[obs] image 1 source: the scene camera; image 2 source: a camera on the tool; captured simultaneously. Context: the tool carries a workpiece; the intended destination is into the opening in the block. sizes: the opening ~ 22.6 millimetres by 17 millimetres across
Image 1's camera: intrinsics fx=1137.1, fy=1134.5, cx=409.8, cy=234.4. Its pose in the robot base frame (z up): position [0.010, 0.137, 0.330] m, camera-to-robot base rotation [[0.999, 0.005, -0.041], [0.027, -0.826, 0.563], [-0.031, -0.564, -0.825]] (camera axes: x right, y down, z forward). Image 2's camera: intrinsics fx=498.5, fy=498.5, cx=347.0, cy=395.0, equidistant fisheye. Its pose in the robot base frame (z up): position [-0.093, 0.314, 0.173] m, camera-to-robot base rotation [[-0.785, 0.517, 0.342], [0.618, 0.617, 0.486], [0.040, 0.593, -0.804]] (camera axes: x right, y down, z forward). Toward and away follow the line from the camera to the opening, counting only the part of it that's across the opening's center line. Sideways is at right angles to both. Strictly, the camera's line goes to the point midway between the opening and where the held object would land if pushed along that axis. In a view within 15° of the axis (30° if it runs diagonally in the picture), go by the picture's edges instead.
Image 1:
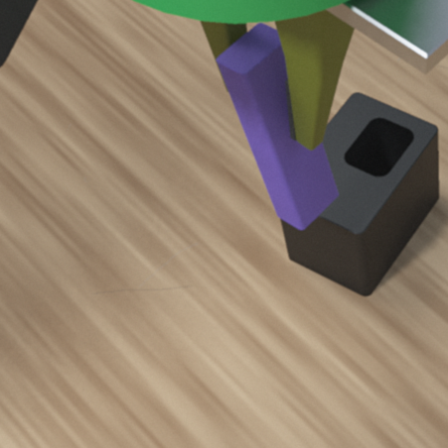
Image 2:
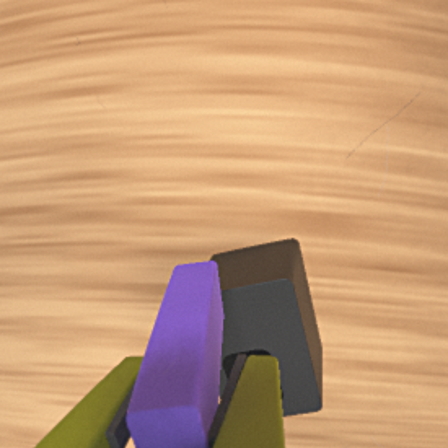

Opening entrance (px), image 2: x=253, y=380
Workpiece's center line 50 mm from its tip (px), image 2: x=179, y=404
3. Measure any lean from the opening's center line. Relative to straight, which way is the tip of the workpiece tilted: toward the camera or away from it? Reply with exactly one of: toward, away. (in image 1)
toward
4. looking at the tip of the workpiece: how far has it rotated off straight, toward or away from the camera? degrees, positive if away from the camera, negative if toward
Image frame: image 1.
-5°
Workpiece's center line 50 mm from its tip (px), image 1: x=265, y=84
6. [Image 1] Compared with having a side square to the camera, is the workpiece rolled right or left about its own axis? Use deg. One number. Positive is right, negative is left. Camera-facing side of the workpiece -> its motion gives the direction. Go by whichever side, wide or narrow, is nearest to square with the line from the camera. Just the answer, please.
32
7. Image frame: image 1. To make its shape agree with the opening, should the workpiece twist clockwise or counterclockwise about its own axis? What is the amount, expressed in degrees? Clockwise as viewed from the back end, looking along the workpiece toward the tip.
Counterclockwise, 9 degrees
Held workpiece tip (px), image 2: x=199, y=292
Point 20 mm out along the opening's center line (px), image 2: x=245, y=418
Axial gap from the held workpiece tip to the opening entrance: 18.2 mm
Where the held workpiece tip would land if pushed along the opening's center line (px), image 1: x=314, y=239
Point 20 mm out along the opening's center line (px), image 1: x=375, y=106
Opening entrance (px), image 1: x=379, y=146
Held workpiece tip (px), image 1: x=308, y=205
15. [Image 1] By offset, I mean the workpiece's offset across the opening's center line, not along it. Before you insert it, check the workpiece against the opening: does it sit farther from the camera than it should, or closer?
Closer
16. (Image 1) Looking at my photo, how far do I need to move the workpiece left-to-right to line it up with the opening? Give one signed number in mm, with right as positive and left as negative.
+24.3 mm
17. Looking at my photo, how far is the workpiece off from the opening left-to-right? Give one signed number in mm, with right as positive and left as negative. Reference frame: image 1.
-24.3 mm
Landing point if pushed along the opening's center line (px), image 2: x=212, y=267
